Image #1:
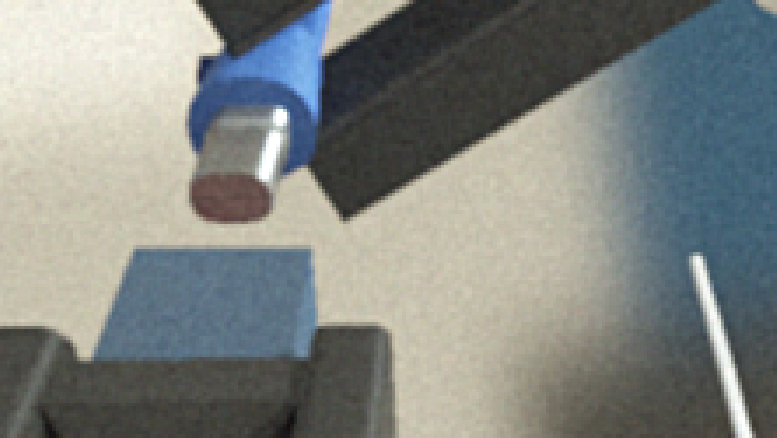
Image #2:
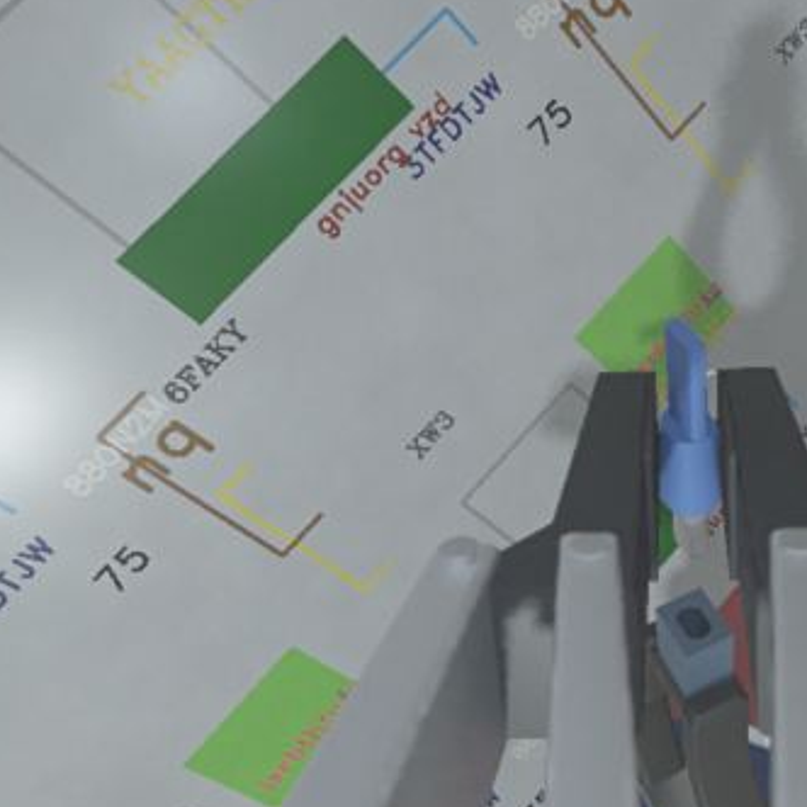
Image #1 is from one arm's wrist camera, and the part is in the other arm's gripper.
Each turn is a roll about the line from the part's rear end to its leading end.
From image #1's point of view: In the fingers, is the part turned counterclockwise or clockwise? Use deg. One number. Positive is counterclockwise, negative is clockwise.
-28
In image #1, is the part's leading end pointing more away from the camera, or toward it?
toward
